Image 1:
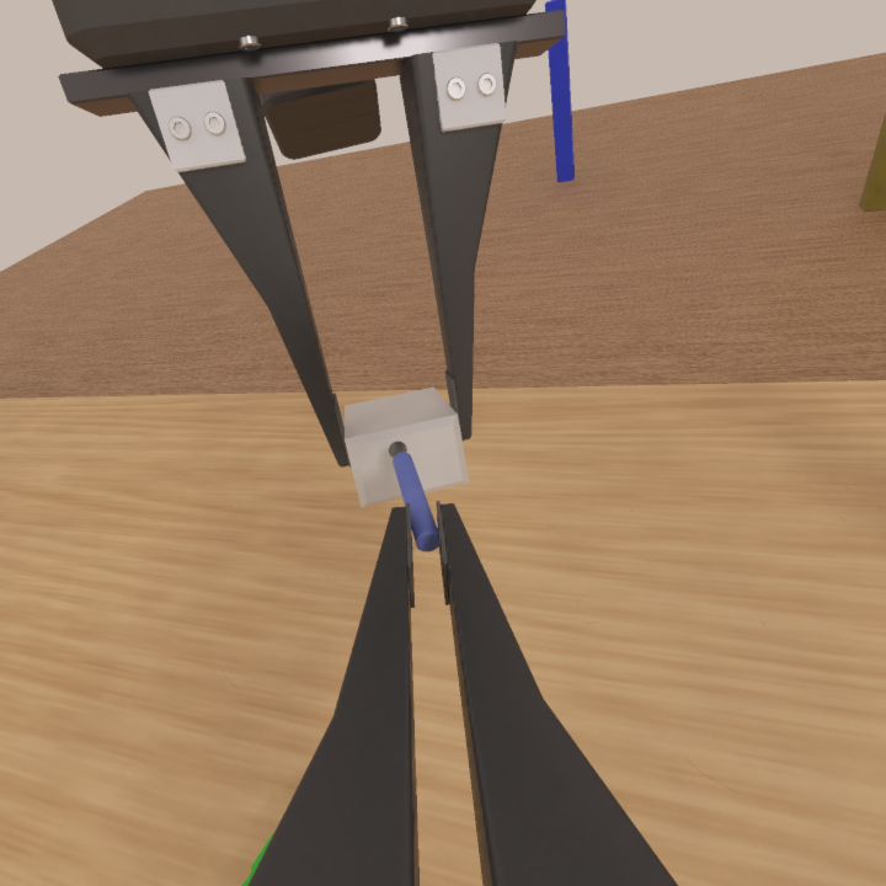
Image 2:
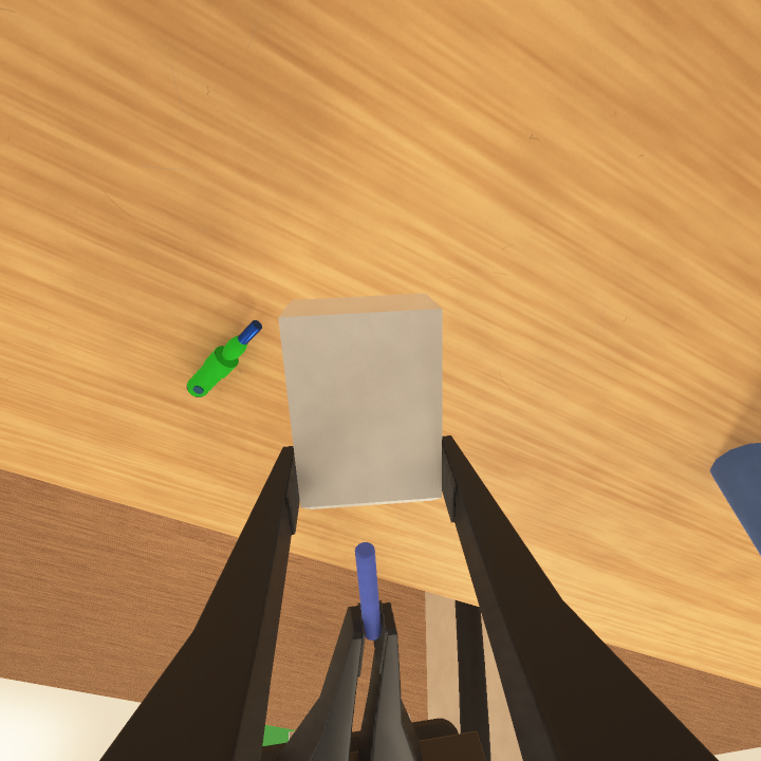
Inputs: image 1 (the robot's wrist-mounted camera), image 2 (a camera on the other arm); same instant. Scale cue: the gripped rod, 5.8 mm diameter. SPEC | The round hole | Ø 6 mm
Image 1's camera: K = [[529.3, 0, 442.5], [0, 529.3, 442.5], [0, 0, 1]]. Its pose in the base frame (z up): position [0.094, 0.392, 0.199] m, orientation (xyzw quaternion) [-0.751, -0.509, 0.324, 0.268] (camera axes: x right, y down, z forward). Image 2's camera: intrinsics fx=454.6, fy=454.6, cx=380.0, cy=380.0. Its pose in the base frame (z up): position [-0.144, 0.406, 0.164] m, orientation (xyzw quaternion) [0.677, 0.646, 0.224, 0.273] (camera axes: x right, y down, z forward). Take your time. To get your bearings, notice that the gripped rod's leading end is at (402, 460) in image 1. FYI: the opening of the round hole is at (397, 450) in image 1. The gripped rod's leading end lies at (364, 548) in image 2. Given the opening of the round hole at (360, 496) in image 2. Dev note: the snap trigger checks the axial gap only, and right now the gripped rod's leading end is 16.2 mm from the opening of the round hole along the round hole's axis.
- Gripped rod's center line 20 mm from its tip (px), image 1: (413, 496)
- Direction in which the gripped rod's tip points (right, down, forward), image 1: [-0.22, -0.44, 0.87]
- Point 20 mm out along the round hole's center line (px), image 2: (364, 555)
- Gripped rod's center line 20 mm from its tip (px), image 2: (368, 593)
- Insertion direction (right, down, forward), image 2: [-0.04, -0.94, -0.33]
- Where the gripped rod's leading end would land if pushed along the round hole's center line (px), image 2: (361, 500)
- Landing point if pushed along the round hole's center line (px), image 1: (397, 444)

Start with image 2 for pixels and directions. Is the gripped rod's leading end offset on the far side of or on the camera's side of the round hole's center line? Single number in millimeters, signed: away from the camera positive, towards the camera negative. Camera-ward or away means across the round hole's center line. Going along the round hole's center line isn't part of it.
-1.9

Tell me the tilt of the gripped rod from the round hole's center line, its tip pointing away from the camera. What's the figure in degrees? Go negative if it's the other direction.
-10

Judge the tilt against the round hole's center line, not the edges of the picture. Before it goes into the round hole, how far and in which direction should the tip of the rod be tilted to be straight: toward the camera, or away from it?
10° away from the camera

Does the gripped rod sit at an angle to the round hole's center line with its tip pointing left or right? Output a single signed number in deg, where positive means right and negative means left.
-1

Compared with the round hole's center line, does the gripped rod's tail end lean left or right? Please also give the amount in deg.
1° right
